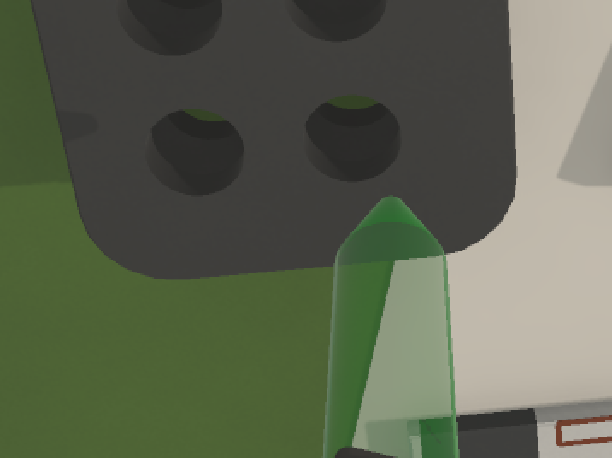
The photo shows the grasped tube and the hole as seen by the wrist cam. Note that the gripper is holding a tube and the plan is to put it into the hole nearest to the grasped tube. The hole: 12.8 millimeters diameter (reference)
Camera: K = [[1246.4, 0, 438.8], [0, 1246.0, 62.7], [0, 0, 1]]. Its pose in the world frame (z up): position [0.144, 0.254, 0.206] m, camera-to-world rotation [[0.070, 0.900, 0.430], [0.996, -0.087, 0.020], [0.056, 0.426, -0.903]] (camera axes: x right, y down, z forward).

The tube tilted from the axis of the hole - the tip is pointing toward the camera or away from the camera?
toward

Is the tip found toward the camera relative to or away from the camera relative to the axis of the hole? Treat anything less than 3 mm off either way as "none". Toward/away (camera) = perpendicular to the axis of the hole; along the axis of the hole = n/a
toward

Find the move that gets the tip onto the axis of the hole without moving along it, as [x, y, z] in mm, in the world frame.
[3.9, -4.9, 0.0]

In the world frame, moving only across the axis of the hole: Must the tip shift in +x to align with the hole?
yes

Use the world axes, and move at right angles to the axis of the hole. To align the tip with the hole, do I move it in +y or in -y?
-y

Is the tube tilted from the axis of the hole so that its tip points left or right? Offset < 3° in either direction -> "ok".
ok

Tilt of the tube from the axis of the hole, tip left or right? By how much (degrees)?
1° right

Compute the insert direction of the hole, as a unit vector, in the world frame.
[0.00, 0.00, -1.00]

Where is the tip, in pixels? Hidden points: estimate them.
[390, 206]

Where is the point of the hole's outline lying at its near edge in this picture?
[351, 95]

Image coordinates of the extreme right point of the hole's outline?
[401, 138]

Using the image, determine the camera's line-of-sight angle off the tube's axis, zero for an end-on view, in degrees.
36

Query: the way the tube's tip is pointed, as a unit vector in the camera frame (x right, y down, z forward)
[-0.03, -0.50, 0.87]

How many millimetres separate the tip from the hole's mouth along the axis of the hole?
24 mm

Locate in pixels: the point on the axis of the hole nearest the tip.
[350, 240]

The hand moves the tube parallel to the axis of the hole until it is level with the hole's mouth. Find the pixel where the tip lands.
[387, 108]
